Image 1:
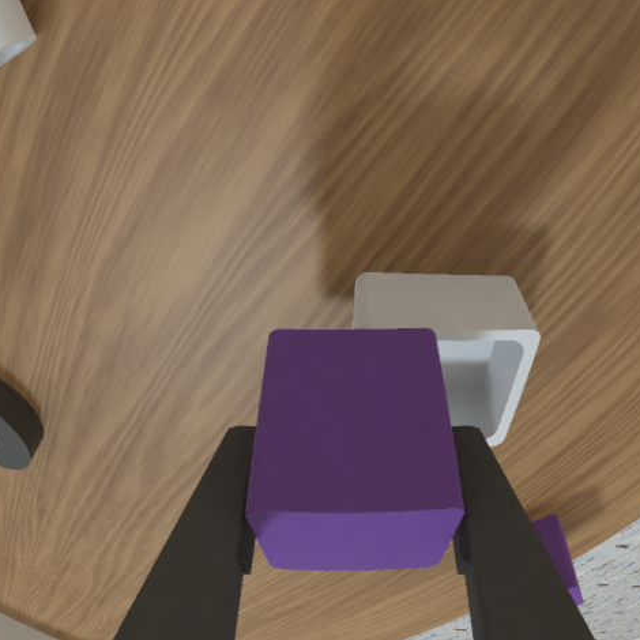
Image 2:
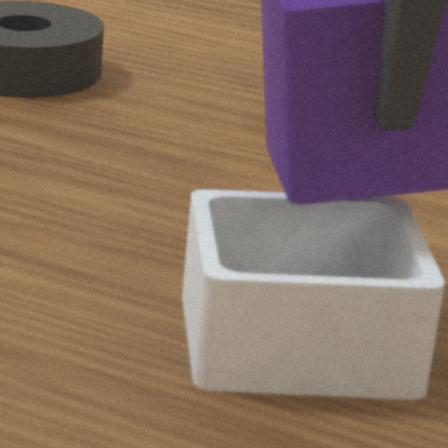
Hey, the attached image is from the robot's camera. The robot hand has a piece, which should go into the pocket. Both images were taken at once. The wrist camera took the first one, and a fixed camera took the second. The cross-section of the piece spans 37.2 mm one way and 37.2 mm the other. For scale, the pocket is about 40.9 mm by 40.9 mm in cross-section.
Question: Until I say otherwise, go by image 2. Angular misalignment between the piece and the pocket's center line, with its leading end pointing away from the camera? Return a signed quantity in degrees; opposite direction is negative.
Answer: 3
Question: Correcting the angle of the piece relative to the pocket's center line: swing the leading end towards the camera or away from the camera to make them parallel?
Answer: towards
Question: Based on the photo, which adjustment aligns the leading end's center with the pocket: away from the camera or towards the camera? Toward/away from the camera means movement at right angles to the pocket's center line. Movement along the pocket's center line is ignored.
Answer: towards
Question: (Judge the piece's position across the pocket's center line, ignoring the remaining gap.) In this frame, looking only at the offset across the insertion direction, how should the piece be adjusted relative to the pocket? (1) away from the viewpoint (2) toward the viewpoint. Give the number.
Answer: 2
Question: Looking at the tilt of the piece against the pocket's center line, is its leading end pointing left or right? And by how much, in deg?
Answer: 7° right
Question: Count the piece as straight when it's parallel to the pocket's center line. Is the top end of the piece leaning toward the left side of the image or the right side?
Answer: Left side
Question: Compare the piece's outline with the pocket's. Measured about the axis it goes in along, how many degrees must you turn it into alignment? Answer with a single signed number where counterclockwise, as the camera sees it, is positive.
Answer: -3 degrees
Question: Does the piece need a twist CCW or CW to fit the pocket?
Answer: It needs a 3° twist CW.
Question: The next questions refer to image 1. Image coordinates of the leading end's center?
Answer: [352, 380]
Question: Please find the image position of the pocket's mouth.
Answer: [439, 396]
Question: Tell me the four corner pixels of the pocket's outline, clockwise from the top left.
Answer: [369, 339], [527, 340], [493, 439], [360, 441]
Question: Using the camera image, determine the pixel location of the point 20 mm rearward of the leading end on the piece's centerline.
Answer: [353, 451]
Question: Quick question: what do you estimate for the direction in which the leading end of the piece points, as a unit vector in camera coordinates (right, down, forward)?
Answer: [-0.01, -0.55, 0.84]
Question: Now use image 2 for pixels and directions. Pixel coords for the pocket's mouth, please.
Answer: [310, 235]
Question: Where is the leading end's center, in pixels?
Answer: [361, 164]
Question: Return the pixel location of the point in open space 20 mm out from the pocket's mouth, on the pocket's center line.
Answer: [322, 146]
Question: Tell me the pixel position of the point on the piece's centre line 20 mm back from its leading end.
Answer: [360, 78]
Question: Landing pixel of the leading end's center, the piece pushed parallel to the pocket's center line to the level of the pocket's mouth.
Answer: [356, 194]
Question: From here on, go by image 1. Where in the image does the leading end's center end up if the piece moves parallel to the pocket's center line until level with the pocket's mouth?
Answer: [352, 360]
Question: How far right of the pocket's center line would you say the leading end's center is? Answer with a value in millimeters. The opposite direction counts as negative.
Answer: -21.8
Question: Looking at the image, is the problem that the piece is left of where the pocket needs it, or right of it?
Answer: It's left of it.
